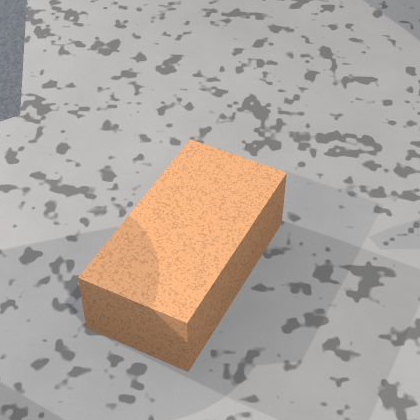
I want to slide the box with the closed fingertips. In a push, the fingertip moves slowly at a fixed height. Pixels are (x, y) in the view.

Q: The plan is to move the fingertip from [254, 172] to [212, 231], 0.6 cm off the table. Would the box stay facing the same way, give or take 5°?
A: Yes
